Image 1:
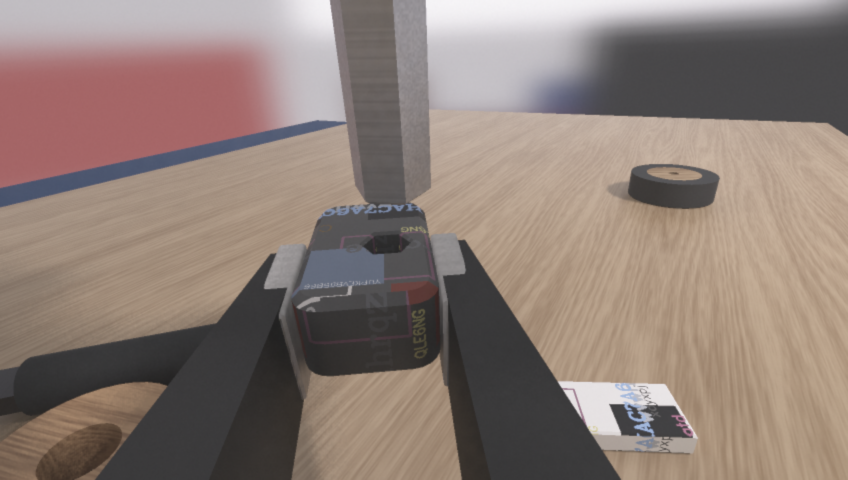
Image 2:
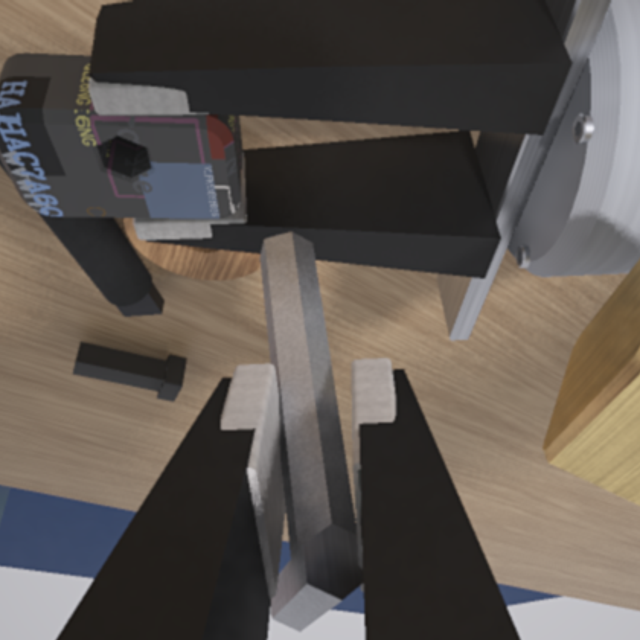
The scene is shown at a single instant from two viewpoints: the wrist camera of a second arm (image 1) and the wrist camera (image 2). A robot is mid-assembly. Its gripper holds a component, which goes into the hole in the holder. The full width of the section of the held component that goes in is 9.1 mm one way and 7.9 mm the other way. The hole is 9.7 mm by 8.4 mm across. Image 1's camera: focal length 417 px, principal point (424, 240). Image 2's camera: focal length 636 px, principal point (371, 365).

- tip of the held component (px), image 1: (393, 190)
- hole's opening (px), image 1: (386, 241)
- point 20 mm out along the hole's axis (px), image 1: (377, 144)
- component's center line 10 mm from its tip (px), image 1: (385, 104)
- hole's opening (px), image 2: (124, 159)
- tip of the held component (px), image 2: (285, 247)
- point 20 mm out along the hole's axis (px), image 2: (109, 247)
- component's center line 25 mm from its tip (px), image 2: (303, 382)
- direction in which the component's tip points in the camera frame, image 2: [-0.16, -0.87, 0.47]
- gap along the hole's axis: 21.9 mm
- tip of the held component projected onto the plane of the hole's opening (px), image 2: (285, 153)
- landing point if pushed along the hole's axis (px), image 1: (404, 334)

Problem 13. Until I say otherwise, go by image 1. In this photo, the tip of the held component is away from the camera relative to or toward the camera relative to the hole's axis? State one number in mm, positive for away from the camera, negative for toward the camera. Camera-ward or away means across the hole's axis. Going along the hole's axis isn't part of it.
-28.6

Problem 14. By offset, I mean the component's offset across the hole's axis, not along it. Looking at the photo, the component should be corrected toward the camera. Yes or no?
No

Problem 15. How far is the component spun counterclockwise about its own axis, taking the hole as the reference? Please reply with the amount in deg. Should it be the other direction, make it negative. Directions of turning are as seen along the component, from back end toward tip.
-12

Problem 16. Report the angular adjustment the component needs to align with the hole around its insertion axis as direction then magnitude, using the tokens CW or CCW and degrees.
CCW 12

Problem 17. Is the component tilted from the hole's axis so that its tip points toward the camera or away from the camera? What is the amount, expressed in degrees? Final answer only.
6° away

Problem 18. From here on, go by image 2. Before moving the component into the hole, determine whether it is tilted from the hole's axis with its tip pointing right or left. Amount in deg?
6° left
